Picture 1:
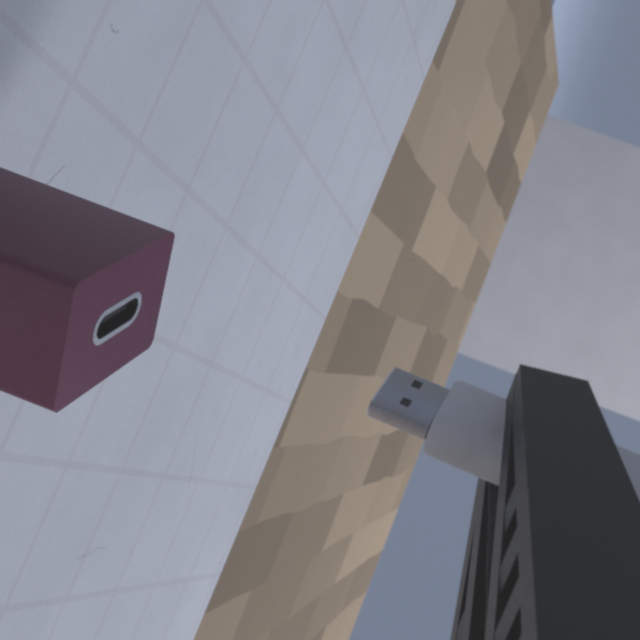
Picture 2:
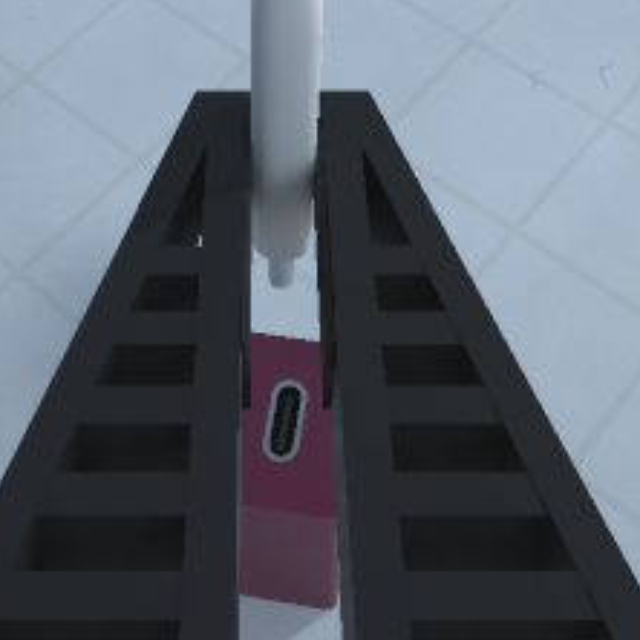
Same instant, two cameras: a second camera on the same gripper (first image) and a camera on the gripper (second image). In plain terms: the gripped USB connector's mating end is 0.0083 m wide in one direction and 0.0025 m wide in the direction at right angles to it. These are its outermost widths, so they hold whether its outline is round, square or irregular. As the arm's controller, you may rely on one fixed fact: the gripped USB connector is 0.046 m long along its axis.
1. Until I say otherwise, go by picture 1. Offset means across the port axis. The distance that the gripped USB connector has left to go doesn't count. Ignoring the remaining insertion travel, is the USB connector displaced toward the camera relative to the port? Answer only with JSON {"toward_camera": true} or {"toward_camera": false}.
{"toward_camera": false}
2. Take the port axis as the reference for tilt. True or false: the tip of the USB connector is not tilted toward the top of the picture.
False
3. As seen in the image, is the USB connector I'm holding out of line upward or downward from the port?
upward
